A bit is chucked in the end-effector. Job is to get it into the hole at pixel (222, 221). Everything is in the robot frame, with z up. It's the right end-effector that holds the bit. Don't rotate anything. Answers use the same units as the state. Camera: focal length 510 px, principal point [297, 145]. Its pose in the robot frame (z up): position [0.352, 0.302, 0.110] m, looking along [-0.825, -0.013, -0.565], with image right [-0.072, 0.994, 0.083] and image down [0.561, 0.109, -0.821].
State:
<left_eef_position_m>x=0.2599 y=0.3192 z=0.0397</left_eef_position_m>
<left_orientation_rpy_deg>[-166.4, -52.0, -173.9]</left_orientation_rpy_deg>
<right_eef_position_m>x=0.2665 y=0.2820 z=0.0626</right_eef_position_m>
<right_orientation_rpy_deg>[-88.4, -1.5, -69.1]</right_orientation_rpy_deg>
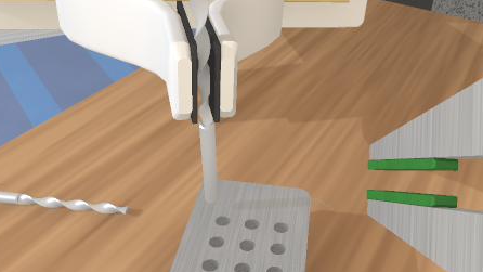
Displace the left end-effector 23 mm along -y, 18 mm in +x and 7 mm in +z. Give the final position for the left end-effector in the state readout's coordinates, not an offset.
x=0.2779 y=0.2962 z=0.0467

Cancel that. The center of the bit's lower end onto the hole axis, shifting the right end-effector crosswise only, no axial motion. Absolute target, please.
x=0.2704 y=0.2856 z=0.0626

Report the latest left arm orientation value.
[-166.4, -52.0, -173.9]
